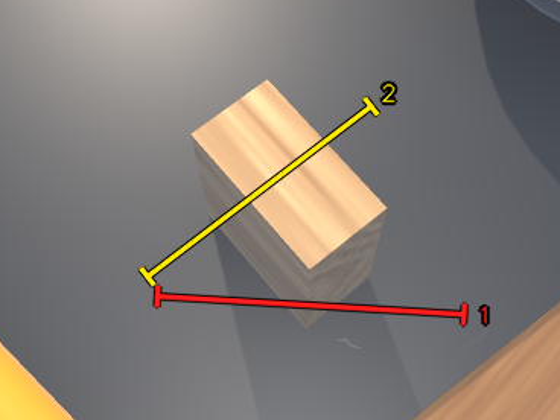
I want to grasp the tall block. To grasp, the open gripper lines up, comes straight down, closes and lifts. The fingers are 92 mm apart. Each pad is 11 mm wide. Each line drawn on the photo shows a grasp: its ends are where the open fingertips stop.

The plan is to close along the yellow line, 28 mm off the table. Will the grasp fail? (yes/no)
no
